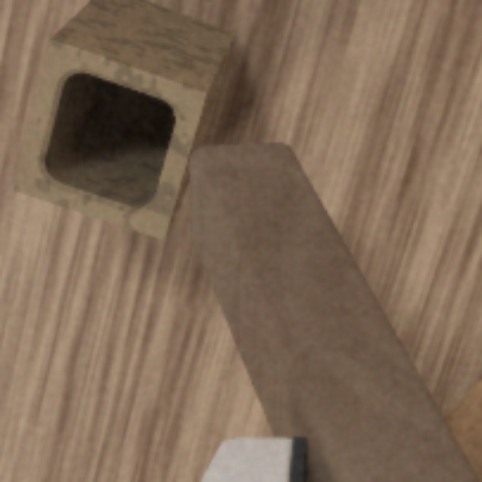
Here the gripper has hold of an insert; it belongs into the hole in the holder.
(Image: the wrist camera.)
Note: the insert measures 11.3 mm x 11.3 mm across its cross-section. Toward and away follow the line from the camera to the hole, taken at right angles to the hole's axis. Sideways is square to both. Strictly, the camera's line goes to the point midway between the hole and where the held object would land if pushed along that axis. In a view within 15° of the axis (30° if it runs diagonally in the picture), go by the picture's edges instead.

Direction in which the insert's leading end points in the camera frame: [-0.29, -0.59, 0.75]
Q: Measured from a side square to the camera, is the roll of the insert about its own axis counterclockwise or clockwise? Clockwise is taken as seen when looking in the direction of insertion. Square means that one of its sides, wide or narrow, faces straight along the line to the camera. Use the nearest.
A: Clockwise
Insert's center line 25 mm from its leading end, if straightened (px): (220, 261)
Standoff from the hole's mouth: 2 mm
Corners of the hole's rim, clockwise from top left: (66, 67), (179, 106), (149, 214), (39, 177)
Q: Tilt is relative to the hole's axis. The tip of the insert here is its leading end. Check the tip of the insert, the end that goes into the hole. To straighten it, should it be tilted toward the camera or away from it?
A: Away from it
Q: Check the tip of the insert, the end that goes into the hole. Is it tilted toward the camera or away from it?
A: Toward the camera
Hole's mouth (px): (109, 142)
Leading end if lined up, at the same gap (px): (105, 147)
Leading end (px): (241, 194)
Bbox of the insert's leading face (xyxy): [188, 141, 294, 245]
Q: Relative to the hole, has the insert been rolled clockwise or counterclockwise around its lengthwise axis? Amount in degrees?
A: 17 degrees counterclockwise
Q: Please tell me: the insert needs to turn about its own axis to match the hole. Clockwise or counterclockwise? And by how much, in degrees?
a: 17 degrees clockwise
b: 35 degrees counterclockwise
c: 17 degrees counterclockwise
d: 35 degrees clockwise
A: a
